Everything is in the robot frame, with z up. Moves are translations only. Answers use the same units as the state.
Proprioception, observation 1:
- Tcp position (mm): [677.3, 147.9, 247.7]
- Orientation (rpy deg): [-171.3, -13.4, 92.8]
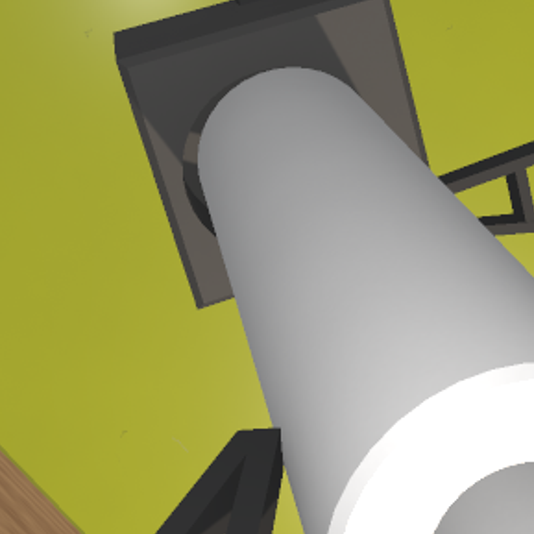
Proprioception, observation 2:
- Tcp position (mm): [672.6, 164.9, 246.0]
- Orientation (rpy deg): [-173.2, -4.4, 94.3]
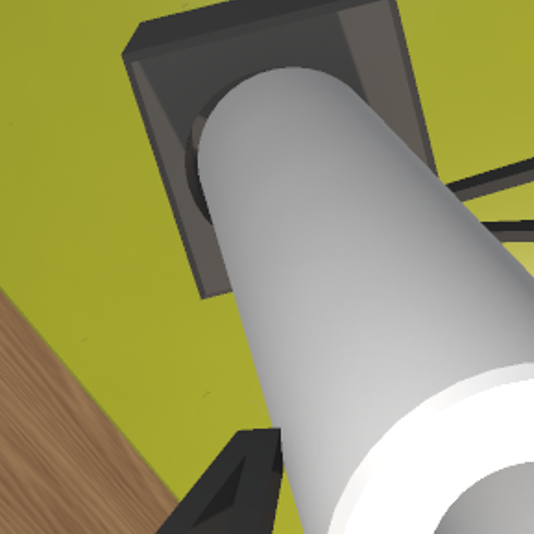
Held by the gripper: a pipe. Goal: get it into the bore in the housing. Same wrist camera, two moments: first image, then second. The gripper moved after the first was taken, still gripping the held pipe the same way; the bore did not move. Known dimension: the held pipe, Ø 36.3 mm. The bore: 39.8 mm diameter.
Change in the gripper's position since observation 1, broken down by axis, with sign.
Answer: [-4.7, 17.0, -1.7]
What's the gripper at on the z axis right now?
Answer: 246.0 mm
